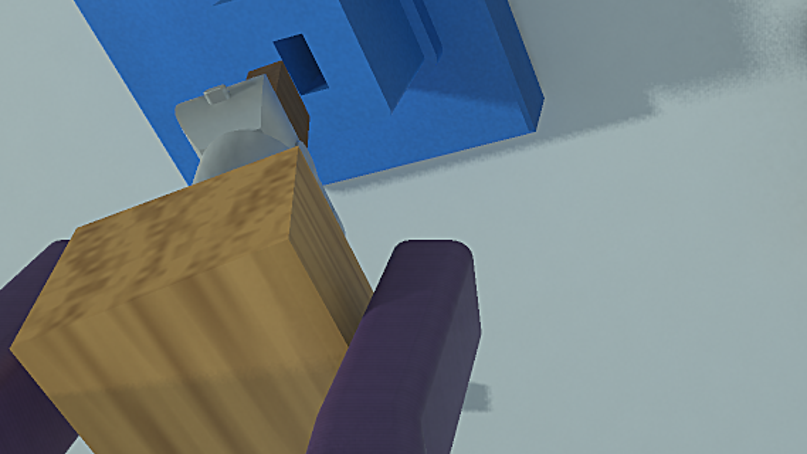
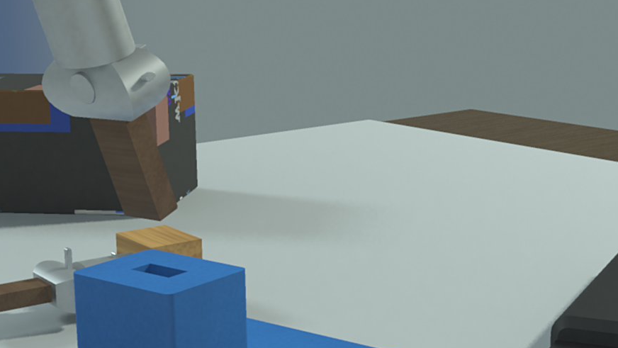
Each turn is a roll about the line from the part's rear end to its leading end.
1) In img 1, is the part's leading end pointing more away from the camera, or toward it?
Away

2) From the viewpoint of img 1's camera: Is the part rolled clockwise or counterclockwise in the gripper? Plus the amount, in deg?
Counterclockwise, 15°

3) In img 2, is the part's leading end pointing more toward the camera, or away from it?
Away
